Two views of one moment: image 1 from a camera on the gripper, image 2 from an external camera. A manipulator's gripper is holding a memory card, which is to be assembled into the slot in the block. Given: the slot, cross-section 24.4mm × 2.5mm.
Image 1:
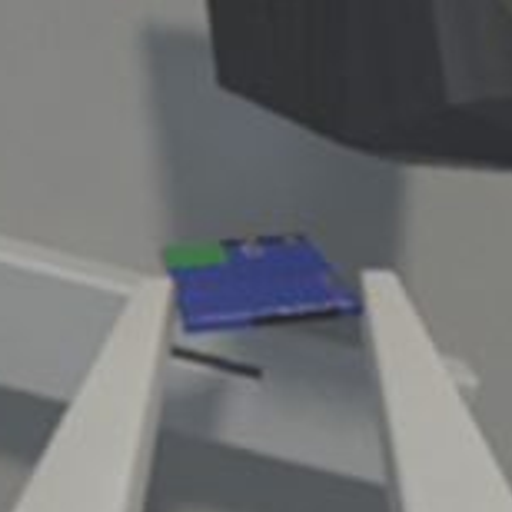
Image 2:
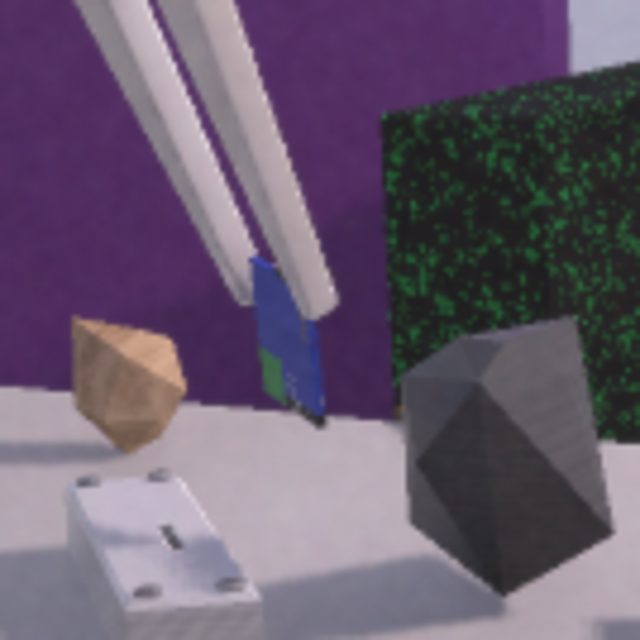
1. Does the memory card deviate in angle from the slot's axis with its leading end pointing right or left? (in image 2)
right
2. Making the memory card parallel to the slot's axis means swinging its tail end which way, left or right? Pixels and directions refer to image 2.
right
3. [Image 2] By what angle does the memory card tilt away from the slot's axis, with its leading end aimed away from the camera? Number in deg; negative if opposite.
15
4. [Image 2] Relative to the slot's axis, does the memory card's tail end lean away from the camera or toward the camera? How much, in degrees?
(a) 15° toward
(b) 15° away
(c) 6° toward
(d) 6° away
a
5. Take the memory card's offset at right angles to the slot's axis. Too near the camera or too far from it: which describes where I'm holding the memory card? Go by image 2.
Too far from it.
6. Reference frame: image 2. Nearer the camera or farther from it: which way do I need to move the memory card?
Nearer the camera.
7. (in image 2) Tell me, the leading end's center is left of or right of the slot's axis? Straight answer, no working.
right
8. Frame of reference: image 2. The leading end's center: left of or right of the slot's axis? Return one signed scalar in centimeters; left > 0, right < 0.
-2.83
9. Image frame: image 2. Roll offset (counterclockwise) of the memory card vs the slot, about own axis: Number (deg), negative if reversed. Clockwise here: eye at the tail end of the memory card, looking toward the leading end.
18
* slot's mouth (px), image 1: [202, 361]
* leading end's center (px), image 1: [233, 245]
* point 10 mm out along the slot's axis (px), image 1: [198, 376]
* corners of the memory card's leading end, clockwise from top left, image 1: [161, 245], [302, 233], [302, 244], [161, 257]
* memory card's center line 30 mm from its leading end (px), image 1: [272, 312]
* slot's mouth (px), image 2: [171, 535]
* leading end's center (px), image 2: [296, 408]
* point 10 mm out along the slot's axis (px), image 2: [168, 490]
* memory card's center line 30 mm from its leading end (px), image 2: [281, 282]
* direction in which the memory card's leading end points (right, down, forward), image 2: [0.15, 0.91, 0.38]
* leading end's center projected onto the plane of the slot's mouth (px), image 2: [302, 524]
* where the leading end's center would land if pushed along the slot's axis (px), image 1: [238, 226]
